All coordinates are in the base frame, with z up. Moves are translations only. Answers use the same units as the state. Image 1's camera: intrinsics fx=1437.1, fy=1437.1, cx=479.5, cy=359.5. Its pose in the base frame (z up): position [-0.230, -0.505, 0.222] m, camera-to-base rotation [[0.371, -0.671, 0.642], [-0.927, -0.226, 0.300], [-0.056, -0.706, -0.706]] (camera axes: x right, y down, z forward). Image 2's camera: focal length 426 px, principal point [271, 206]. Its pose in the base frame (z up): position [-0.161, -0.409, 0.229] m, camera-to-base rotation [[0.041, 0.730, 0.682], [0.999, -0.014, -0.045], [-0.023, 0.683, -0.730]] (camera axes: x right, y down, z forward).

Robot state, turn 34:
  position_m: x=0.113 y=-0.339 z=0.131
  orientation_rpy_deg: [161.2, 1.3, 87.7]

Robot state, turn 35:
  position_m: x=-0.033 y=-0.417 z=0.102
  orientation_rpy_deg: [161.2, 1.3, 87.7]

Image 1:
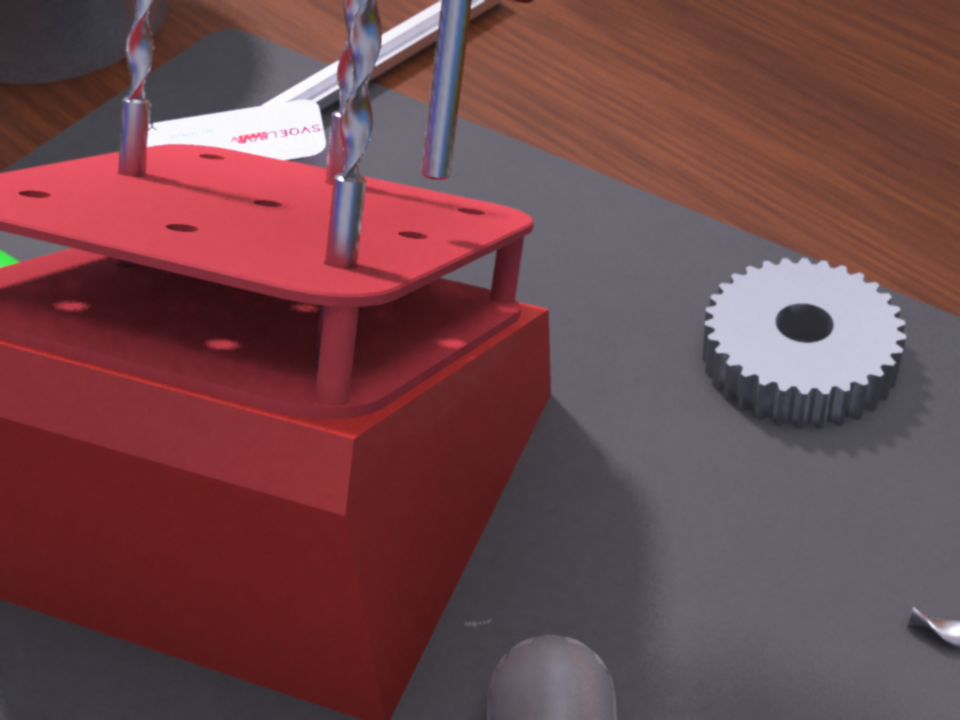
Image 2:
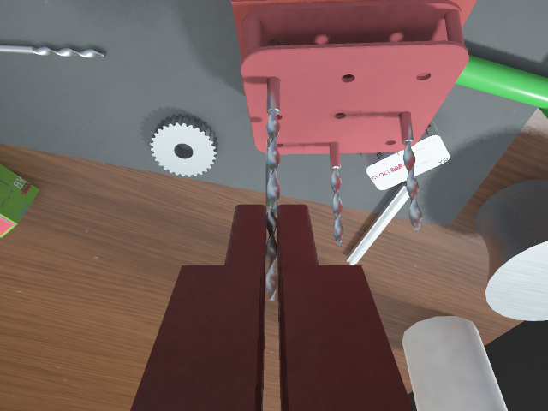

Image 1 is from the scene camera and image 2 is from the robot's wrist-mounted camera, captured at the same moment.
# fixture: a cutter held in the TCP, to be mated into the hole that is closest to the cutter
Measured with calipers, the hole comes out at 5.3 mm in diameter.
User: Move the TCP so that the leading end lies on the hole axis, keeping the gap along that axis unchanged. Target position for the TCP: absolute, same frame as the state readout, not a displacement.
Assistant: x=-0.034 y=-0.415 z=0.103

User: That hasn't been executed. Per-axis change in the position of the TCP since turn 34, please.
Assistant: x=-0.146 y=-0.078 z=-0.029
